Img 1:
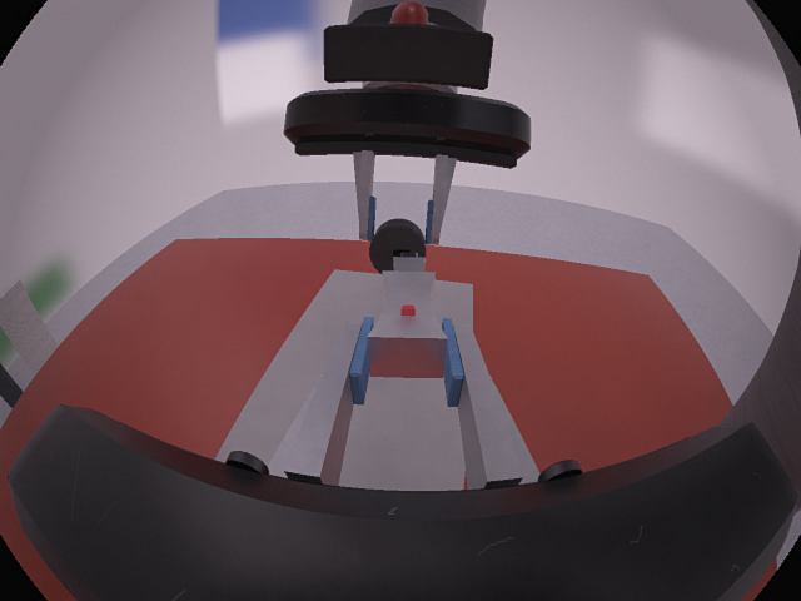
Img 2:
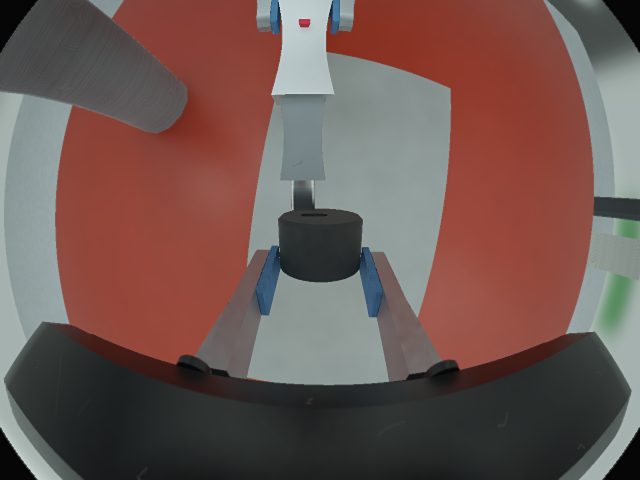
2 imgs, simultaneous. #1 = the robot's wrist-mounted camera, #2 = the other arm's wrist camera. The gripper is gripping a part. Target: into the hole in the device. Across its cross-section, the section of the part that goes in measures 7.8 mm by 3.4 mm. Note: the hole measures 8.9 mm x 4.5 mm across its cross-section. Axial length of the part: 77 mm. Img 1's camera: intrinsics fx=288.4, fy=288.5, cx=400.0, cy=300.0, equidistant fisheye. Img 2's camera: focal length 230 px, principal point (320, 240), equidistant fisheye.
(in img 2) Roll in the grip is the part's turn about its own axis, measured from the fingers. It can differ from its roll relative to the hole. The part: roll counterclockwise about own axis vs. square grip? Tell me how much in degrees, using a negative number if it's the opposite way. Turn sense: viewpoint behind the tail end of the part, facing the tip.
0
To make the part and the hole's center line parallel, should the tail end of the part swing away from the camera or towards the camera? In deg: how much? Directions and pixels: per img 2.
0°
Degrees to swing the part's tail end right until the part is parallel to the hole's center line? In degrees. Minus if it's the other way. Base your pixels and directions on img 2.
0
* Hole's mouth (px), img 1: (401, 254)
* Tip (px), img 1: (409, 255)
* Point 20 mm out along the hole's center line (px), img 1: (400, 269)
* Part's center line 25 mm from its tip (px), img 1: (408, 275)
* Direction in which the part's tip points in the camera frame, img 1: [0.03, -0.46, 0.89]
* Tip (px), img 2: (303, 209)
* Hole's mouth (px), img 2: (314, 214)
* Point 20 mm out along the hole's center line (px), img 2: (314, 153)
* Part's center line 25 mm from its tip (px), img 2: (302, 133)
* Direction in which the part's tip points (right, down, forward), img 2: [-0.01, 0.95, 0.30]
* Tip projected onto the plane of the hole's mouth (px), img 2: (303, 215)
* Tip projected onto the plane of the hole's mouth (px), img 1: (409, 254)
